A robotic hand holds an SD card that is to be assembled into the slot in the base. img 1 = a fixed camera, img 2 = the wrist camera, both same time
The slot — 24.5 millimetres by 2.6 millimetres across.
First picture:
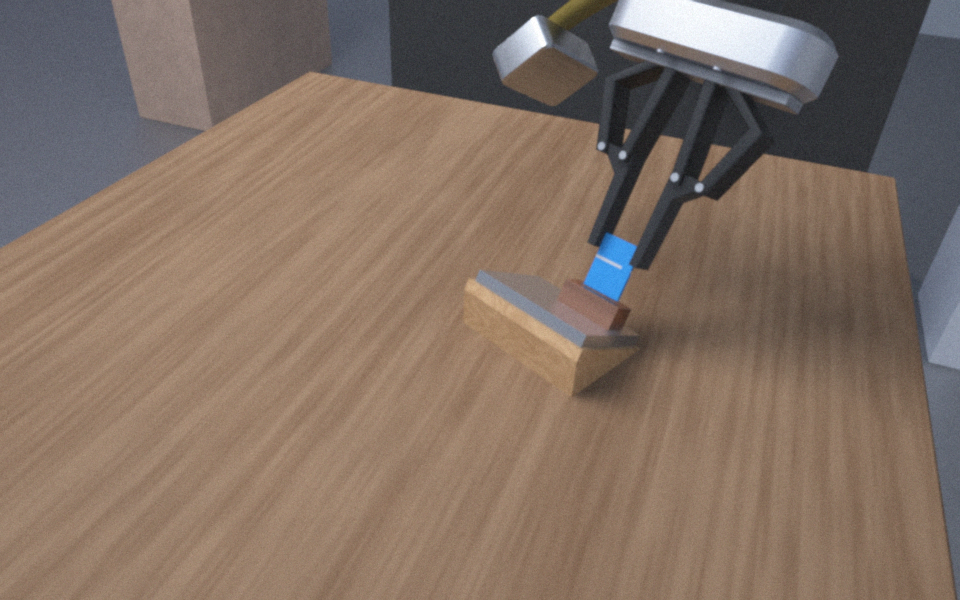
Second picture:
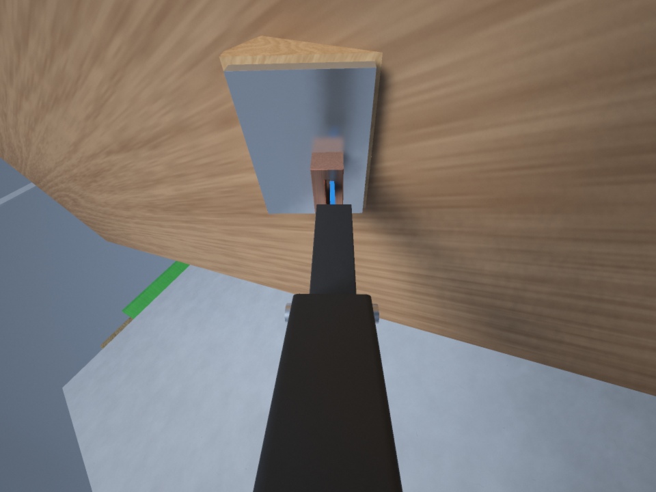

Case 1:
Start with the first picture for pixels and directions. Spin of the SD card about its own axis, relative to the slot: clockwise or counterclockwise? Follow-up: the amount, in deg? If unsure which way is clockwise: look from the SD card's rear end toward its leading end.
1° clockwise
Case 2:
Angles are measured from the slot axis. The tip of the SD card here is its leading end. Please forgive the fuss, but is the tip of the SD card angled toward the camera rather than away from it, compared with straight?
Yes
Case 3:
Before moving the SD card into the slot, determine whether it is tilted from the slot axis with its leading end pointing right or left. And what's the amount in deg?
0°
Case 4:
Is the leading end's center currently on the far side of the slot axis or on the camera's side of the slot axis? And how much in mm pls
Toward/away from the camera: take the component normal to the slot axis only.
2 mm to the far side
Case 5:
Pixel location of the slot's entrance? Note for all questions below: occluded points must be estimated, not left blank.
(598, 293)
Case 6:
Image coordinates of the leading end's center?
(600, 292)
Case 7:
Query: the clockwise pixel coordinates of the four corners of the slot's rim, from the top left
(581, 283), (583, 284), (617, 303), (614, 303)
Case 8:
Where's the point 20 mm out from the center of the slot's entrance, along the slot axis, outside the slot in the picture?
(613, 261)
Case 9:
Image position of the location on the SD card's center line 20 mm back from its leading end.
(615, 260)
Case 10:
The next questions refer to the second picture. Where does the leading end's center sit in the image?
(332, 199)
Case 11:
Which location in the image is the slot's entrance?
(328, 199)
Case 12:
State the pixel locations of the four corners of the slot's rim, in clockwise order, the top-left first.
(324, 180), (330, 180), (331, 215), (326, 215)
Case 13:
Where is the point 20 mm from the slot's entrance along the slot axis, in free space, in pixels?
(327, 228)
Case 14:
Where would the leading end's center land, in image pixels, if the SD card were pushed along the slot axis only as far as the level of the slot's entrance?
(332, 199)
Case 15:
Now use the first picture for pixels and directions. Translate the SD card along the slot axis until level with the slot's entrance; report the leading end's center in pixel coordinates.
(600, 293)
